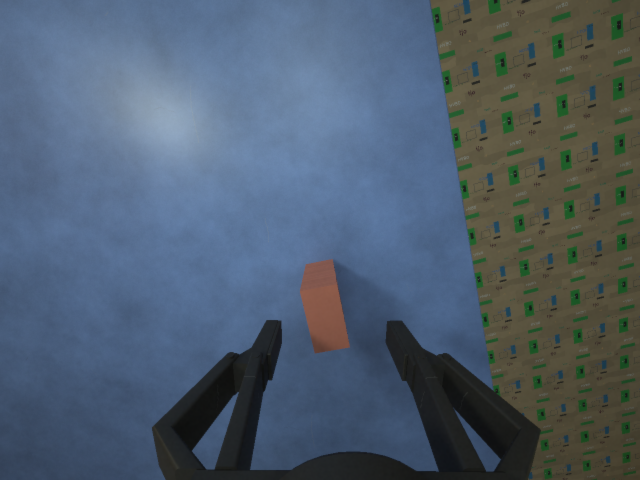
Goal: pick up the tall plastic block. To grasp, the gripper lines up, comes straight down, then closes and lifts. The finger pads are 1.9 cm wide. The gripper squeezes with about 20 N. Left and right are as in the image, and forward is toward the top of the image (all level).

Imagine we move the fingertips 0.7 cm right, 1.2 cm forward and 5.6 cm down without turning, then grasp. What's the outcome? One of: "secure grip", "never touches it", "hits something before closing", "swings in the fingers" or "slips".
secure grip
